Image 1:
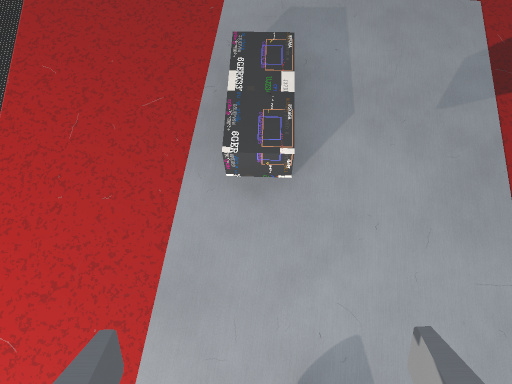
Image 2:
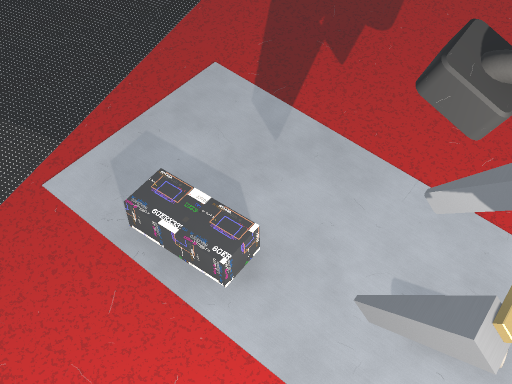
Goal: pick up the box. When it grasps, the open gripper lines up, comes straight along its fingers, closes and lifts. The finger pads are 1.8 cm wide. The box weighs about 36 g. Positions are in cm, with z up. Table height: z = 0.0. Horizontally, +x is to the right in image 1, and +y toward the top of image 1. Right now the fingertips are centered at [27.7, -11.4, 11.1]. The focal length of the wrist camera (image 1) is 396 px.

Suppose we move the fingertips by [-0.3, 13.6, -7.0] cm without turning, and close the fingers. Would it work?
No.

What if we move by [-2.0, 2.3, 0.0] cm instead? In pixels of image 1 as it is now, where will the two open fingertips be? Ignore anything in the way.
[71, 274] and [339, 270]

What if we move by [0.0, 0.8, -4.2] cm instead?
[157, 333] and [374, 331]

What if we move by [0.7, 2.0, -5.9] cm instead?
[182, 311] and [376, 309]

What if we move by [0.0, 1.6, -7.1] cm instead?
[172, 323] and [356, 321]

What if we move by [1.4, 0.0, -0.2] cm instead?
[166, 348] and [454, 345]

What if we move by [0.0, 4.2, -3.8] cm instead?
[162, 252] and [365, 249]

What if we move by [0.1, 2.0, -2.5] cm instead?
[151, 296] and [382, 293]

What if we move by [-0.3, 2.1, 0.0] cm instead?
[119, 280] and [390, 277]
